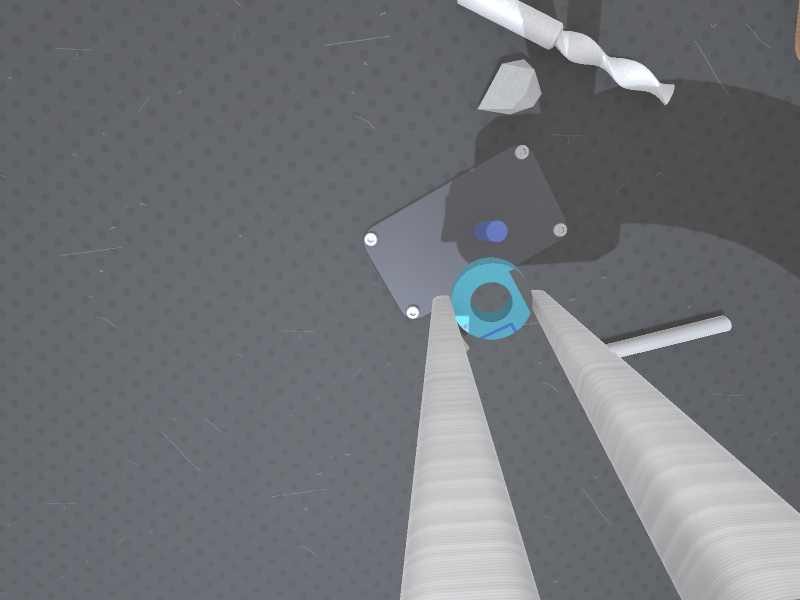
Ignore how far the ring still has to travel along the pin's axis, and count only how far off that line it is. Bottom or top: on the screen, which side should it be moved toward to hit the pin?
top

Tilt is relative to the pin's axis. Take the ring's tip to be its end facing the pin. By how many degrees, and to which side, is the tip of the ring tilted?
9.1° to the right

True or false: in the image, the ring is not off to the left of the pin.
False

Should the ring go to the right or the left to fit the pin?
It should go to the right.

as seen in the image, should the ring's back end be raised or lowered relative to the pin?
it should be raised.

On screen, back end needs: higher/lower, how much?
Higher, 6.7°
